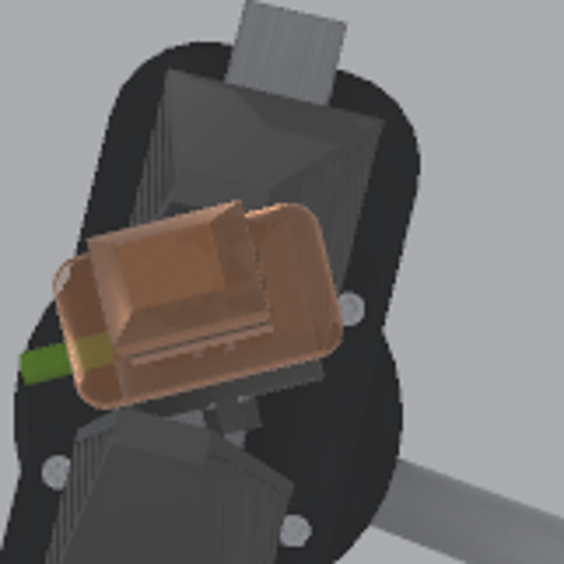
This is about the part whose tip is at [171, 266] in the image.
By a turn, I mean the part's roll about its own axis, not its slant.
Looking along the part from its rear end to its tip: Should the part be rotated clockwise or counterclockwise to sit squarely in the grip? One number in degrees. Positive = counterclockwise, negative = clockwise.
+27
